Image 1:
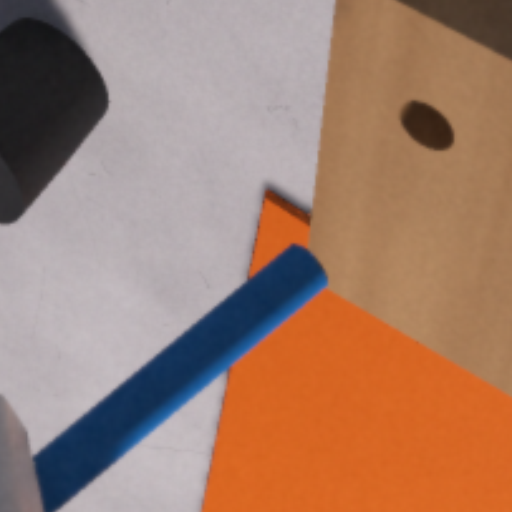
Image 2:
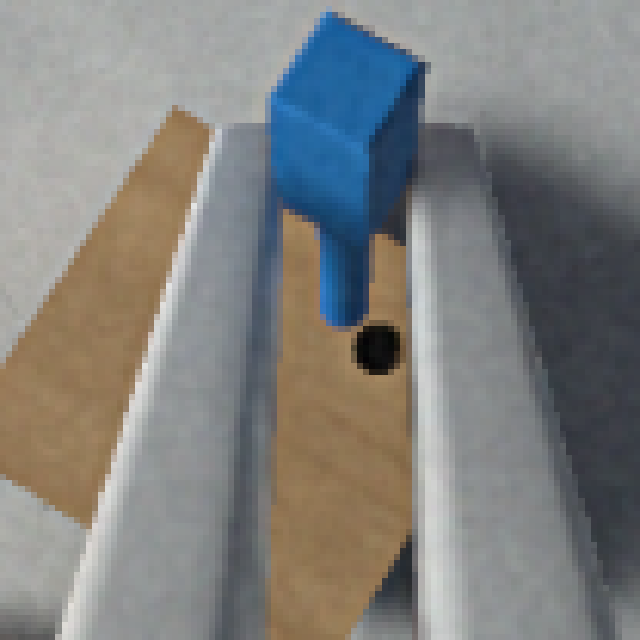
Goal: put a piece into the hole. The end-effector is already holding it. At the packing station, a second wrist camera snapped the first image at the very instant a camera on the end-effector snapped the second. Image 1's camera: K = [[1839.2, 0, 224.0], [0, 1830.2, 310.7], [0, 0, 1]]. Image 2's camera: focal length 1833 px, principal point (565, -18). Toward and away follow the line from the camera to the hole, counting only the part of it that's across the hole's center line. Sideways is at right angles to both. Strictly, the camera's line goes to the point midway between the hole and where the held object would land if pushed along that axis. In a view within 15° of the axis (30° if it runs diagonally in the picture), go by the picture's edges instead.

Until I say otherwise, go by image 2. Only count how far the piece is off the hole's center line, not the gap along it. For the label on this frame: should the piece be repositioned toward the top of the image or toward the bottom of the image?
Bottom

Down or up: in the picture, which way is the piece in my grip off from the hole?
up

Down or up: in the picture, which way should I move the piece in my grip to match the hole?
down

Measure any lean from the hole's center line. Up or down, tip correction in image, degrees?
Up 15°

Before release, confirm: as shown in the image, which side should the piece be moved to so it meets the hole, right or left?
Right

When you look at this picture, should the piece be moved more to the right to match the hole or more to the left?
right

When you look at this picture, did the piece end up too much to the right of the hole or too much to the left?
left
